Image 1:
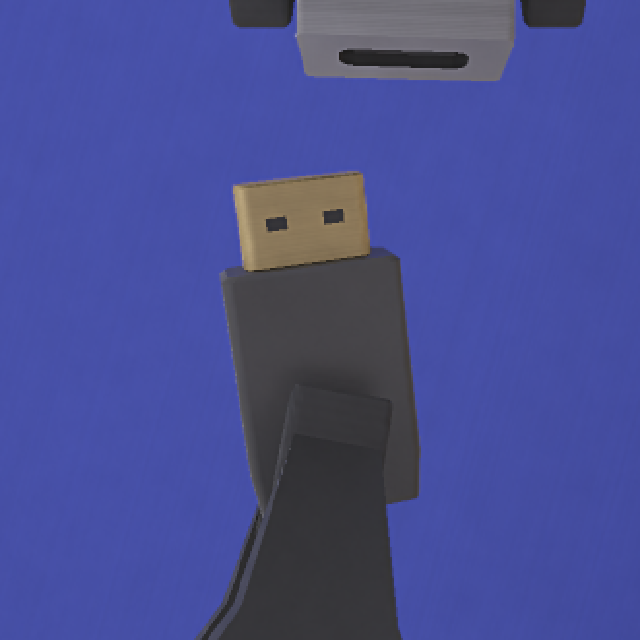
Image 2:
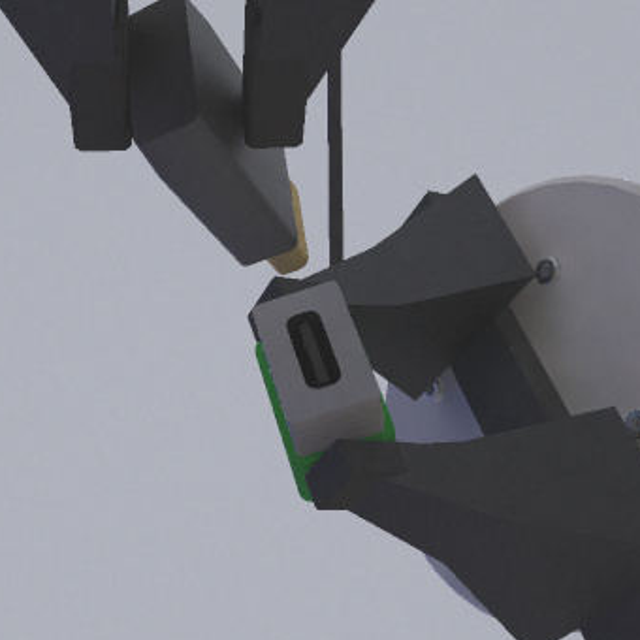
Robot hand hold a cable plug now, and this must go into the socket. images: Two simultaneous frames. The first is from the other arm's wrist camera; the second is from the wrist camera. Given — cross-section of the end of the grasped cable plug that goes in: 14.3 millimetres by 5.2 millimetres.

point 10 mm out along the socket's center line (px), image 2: x=304, y=308
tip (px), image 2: x=287, y=230
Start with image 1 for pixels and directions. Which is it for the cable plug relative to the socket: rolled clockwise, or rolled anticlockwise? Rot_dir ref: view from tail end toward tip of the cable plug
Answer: clockwise
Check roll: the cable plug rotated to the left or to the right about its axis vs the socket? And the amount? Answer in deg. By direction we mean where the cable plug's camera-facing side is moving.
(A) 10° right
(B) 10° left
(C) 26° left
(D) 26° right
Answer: A
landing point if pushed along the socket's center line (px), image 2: x=300, y=291
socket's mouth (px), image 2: x=313, y=349
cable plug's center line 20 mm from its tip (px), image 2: x=229, y=156
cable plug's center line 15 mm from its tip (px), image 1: x=314, y=309
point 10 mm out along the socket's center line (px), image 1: x=402, y=146
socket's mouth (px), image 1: x=404, y=59
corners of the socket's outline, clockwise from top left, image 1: x=338, y=48, x=471, y=53, x=466, y=69, x=340, y=65
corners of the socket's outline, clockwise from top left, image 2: x=283, y=318, x=317, y=307, x=344, y=381, x=308, y=392
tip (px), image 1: x=297, y=178
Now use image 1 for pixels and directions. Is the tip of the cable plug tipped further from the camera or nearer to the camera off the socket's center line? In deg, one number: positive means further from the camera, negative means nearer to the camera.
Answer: -16
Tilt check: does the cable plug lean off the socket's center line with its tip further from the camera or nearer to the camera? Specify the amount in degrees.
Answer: 16° nearer
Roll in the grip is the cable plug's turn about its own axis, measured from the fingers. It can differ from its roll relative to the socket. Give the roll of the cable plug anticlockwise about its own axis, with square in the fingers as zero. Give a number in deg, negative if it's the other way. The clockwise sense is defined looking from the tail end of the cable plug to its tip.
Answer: 5
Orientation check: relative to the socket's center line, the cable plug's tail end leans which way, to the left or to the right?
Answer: right
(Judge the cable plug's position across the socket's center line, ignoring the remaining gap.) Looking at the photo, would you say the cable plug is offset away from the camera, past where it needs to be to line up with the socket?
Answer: No
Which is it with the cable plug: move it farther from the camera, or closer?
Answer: Move it farther from the camera, 0.8 mm.
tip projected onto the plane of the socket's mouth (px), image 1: x=300, y=52
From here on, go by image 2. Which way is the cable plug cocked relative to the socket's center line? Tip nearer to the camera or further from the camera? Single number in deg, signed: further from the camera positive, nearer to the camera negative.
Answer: 10
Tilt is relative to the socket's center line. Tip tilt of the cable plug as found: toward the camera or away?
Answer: As found, the tip is tilted 10° away from the camera.
